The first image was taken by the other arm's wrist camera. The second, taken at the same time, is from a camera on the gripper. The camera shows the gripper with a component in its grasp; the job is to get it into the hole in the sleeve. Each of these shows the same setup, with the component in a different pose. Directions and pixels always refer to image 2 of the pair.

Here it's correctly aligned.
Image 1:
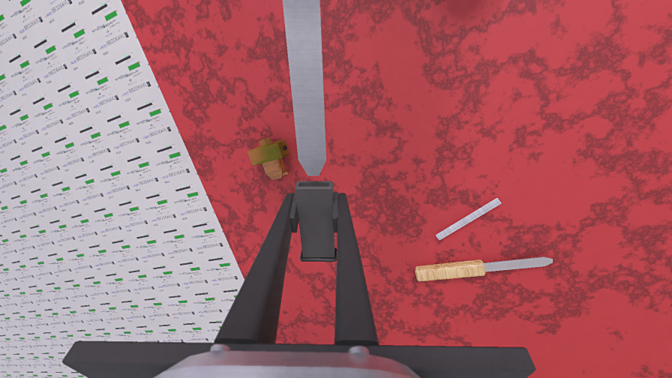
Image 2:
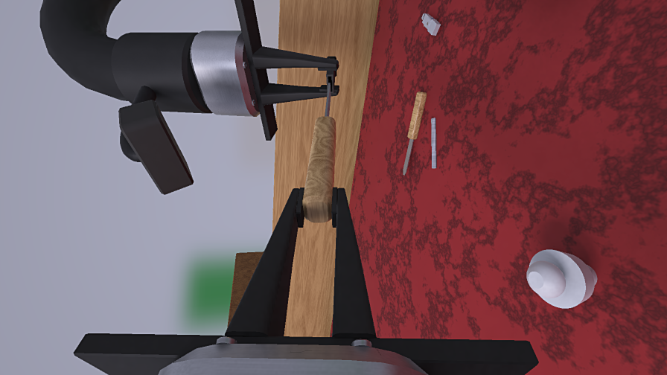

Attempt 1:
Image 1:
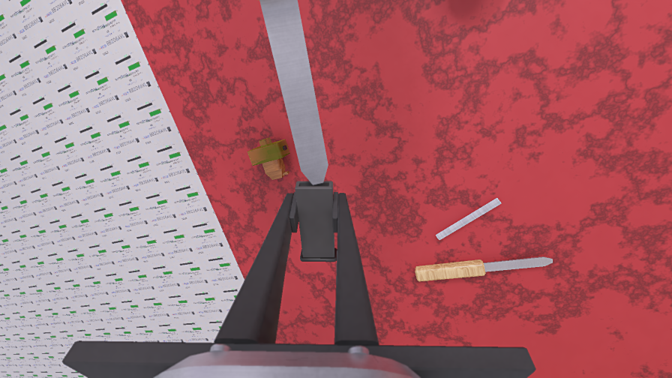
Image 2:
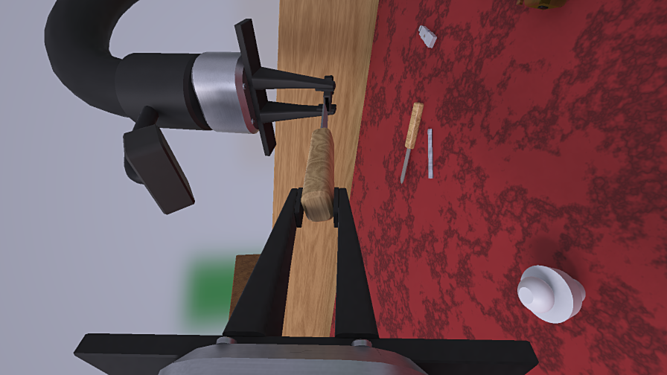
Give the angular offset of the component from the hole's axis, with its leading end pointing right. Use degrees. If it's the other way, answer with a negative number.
-1

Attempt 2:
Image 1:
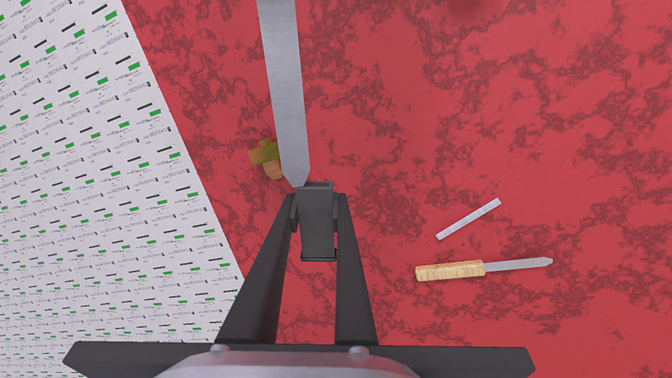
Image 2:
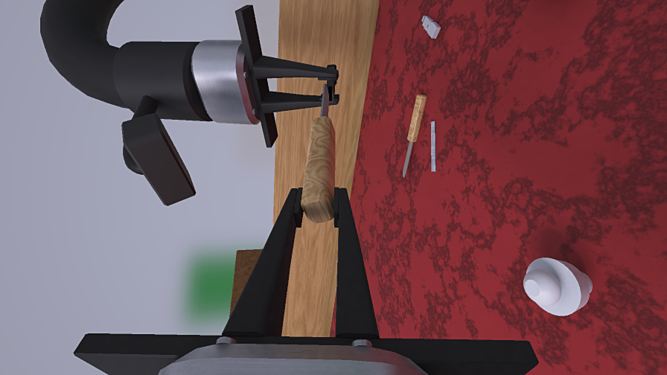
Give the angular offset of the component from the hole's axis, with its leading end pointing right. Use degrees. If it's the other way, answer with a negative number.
-1

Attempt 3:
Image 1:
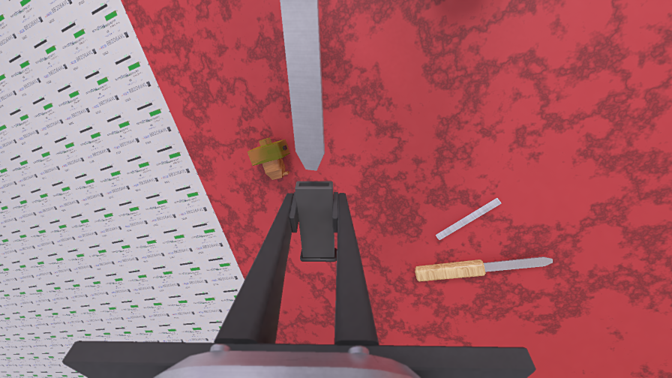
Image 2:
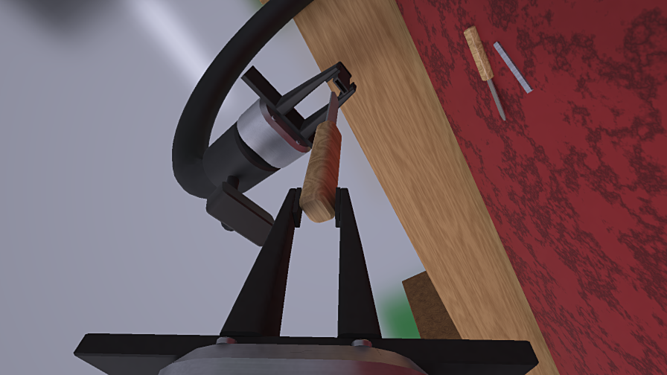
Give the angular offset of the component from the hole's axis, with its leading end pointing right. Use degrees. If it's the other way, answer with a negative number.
0

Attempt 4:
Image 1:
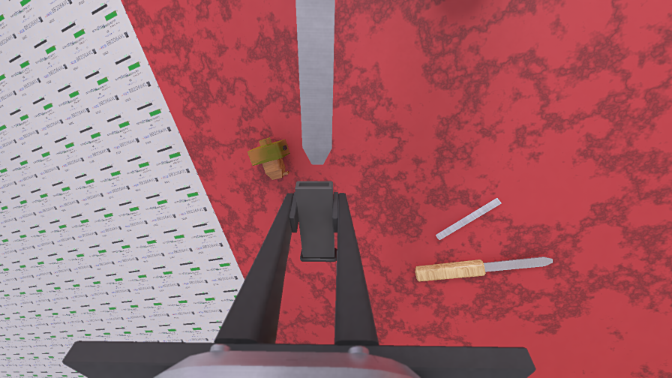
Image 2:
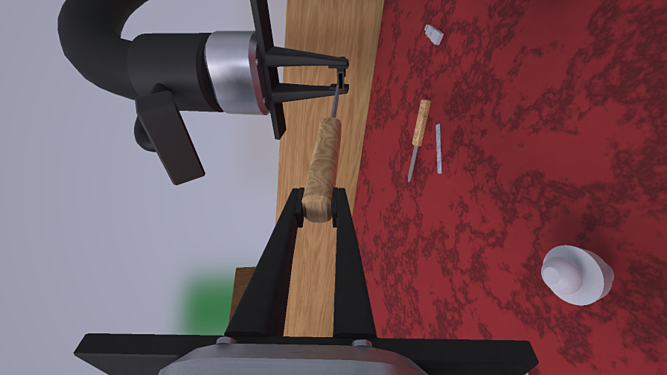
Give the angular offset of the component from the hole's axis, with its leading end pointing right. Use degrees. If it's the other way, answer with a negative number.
3

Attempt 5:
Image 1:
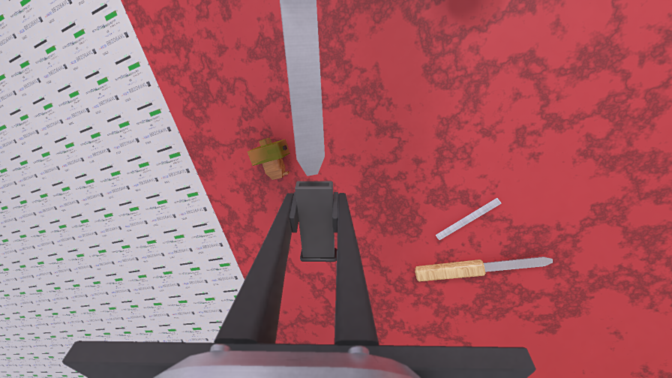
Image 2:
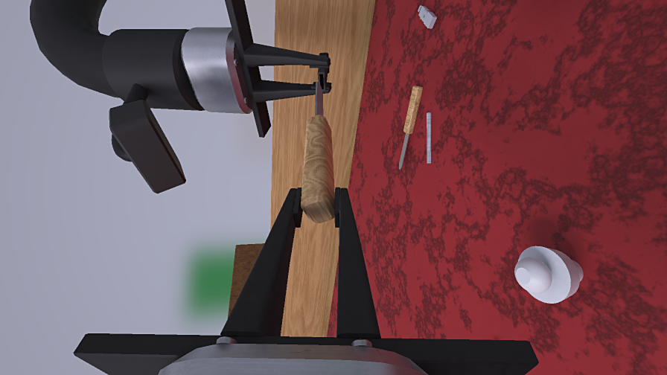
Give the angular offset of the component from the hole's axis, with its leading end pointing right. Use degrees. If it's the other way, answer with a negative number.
-3
